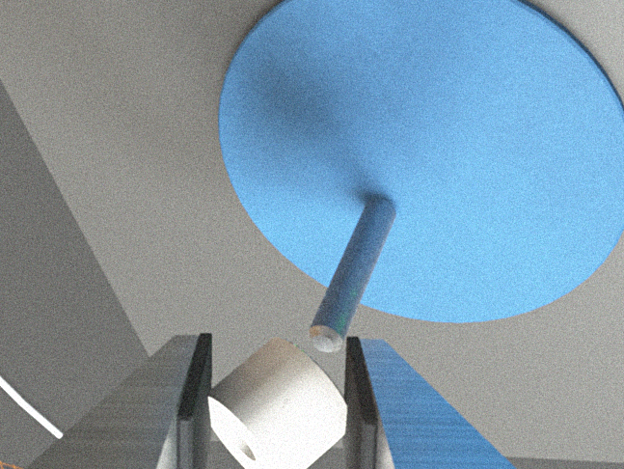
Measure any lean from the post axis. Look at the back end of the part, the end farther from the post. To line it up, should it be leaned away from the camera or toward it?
Toward it
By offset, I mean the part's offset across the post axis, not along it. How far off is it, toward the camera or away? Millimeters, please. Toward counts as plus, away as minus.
+3.7 mm
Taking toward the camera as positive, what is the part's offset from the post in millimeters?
3.7 mm
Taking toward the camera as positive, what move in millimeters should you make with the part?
-3.7 mm
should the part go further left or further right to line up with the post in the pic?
further left
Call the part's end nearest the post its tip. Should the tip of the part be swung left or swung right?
It should be swung left.
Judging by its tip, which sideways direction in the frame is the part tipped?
Right
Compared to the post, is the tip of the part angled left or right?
Right.
